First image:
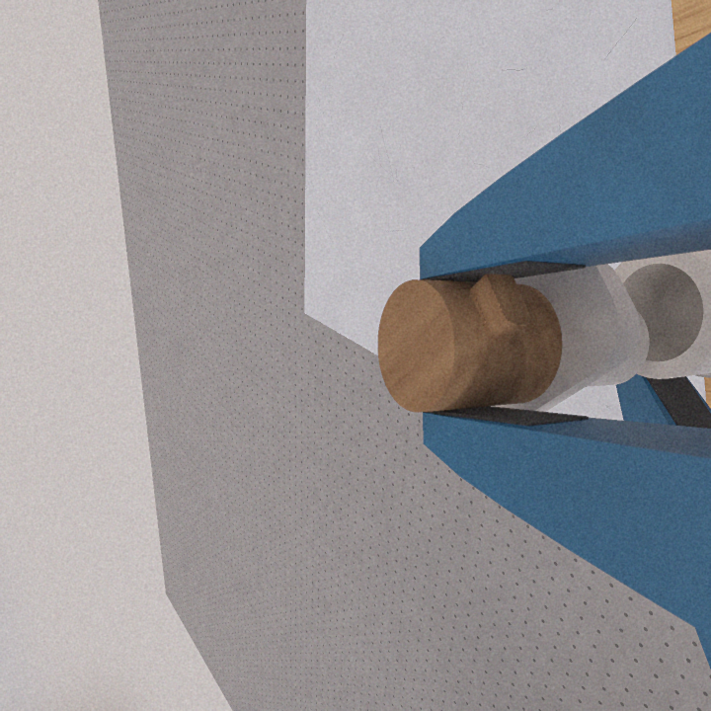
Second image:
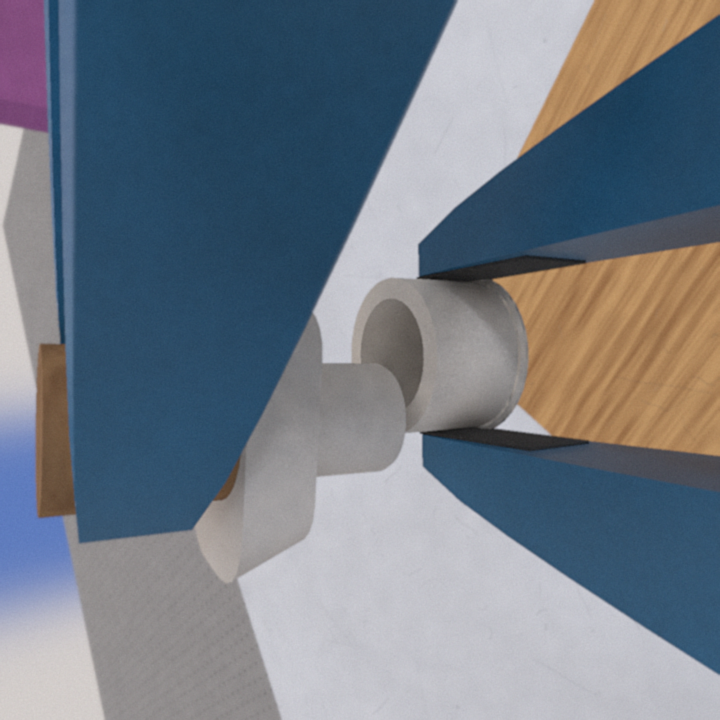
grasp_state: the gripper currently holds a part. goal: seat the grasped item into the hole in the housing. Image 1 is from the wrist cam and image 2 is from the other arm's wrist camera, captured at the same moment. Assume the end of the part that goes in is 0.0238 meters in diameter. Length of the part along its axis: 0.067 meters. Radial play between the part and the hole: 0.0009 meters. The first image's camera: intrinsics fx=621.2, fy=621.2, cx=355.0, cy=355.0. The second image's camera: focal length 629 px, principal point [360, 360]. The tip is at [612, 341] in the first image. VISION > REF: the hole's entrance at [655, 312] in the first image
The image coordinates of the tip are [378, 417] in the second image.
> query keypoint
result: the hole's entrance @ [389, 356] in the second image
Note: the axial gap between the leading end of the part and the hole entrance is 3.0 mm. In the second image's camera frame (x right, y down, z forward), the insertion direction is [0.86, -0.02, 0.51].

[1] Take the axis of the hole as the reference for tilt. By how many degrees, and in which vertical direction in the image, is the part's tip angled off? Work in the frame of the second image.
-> 2° down

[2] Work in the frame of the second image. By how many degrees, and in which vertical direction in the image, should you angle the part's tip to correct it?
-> 2° up

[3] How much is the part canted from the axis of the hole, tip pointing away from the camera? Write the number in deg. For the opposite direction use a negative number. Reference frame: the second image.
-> -1

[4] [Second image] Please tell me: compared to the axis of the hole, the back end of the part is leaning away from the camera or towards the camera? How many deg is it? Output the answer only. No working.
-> 1° away

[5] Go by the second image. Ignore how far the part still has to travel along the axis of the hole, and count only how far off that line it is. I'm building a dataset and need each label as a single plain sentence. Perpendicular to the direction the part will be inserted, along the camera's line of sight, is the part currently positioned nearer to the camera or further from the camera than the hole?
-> It is positioned further from the camera.

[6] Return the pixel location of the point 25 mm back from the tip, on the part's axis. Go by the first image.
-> [547, 343]

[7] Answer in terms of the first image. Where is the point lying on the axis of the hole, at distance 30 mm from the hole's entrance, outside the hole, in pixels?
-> [575, 316]

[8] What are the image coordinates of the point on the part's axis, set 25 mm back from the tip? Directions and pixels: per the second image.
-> [271, 420]

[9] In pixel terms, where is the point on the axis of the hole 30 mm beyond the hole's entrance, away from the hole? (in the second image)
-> [263, 358]

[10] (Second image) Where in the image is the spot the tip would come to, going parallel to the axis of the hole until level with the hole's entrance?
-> [389, 416]

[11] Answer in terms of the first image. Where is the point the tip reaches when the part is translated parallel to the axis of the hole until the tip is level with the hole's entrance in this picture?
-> [619, 341]
